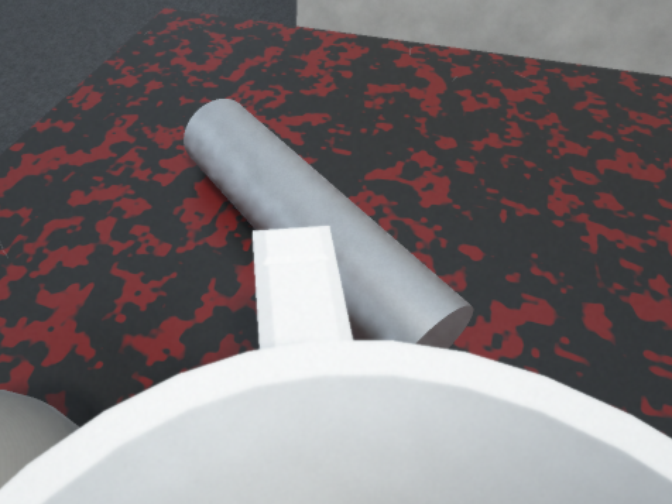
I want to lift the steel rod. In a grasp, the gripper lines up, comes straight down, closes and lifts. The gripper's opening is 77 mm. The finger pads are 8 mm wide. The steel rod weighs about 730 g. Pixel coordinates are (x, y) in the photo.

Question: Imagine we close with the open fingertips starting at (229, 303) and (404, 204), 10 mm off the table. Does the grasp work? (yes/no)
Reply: yes
